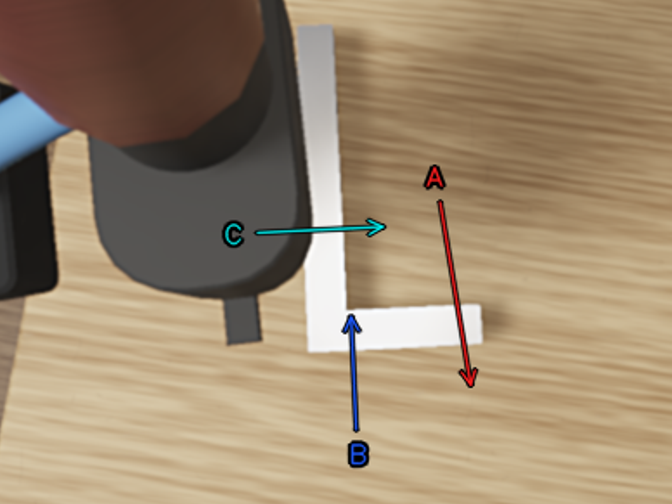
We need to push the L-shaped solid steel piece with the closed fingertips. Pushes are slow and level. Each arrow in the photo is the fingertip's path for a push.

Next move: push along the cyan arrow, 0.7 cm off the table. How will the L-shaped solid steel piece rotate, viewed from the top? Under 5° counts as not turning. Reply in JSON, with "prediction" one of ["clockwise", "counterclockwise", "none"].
{"prediction": "none"}
